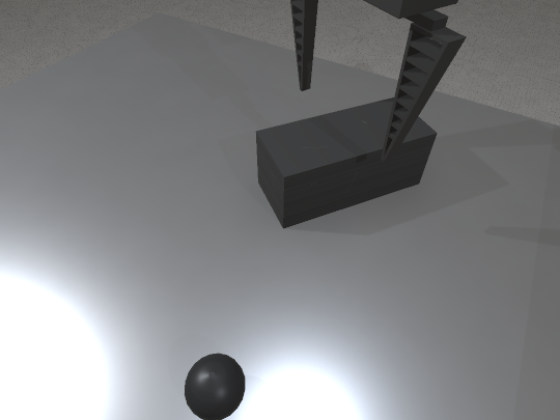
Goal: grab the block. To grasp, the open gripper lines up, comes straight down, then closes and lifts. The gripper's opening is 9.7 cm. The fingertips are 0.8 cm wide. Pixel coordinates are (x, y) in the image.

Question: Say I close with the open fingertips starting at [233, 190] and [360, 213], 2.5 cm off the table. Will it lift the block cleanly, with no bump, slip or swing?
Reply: No
